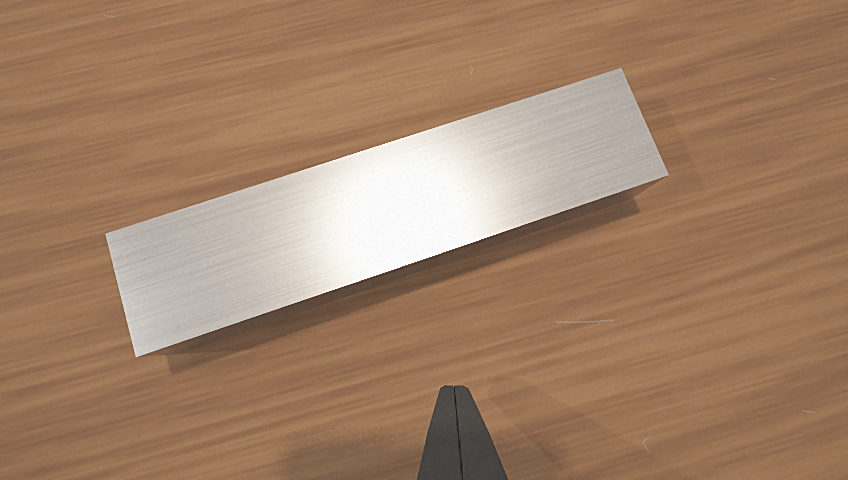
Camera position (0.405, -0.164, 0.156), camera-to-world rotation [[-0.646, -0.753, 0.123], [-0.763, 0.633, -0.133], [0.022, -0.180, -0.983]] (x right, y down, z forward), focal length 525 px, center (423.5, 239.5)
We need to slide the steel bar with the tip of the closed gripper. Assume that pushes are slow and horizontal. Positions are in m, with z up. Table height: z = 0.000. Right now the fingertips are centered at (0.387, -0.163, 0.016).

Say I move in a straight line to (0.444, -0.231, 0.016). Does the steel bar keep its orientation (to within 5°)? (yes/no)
no

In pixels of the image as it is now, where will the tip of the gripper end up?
(504, 77)

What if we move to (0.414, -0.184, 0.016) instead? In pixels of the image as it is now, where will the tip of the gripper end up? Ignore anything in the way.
(447, 258)

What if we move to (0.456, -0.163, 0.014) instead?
(290, 195)
